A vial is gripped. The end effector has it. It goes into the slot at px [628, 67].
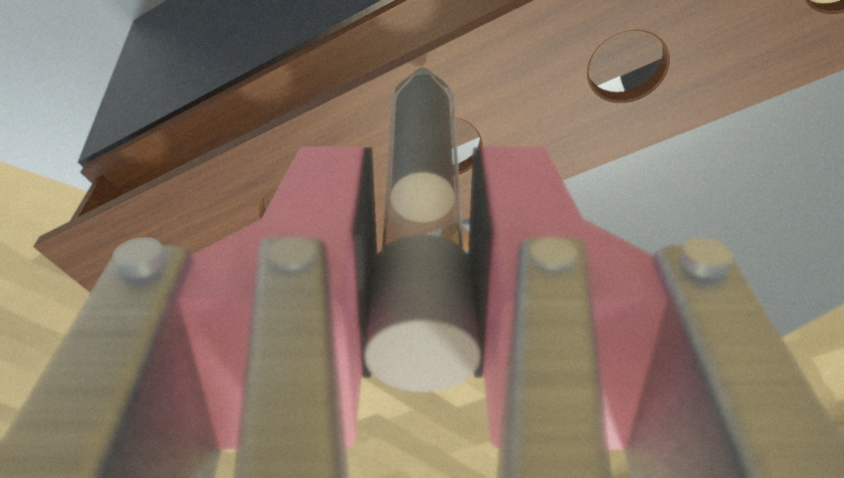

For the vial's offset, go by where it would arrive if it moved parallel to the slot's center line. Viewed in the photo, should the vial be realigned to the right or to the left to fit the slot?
Right
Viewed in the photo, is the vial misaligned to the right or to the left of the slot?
Left
